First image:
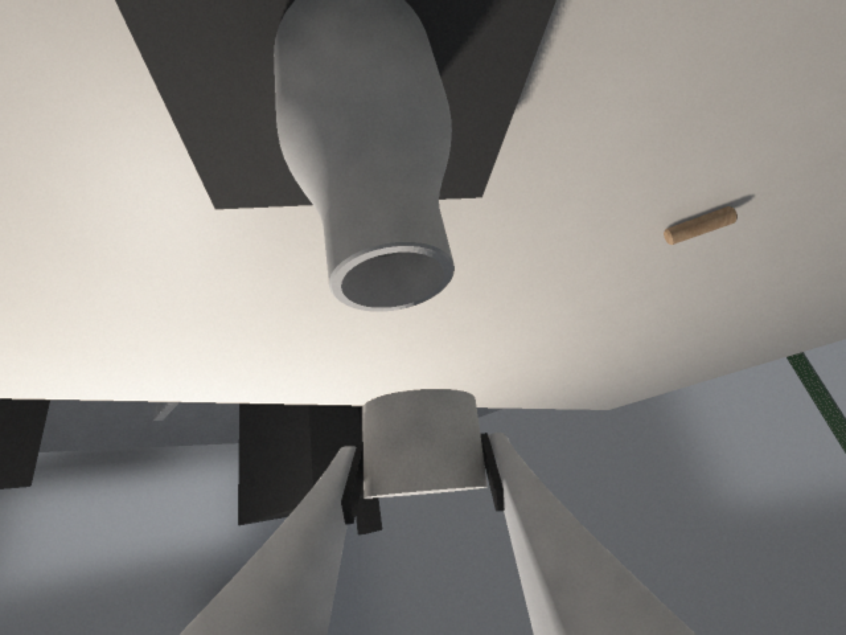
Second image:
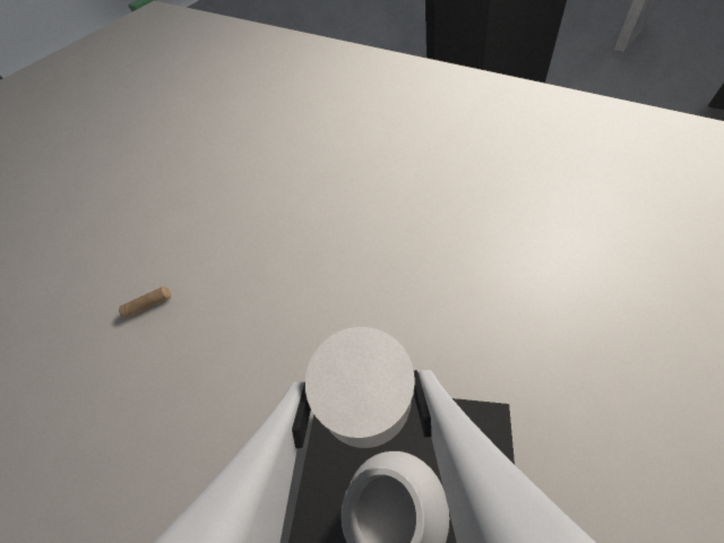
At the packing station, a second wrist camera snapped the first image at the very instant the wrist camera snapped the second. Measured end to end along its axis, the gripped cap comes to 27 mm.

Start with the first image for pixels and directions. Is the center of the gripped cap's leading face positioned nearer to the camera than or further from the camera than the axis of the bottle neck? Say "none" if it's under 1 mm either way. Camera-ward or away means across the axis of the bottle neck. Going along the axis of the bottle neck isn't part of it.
further

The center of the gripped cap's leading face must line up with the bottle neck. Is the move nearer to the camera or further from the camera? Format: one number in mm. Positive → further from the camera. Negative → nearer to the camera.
-40

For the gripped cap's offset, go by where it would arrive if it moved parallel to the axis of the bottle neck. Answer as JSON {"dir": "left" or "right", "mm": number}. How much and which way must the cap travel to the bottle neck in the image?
{"dir": "left", "mm": 1}

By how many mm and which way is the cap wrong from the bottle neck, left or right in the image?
1 mm right

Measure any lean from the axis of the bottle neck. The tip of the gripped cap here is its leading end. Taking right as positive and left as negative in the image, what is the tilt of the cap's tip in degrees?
6°
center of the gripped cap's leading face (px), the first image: (419, 403)
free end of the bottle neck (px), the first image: (393, 283)
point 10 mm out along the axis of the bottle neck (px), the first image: (399, 316)
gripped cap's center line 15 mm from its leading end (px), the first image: (422, 450)
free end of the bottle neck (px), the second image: (381, 514)
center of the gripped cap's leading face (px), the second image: (364, 396)
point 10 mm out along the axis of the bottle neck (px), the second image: (378, 515)
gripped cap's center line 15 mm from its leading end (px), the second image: (362, 386)
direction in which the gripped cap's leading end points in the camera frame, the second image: [0.08, 0.55, 0.83]
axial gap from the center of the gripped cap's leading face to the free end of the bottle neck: 24 mm
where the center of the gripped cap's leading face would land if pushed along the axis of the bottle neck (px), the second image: (373, 408)
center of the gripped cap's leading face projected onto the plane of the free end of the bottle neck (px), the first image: (407, 338)
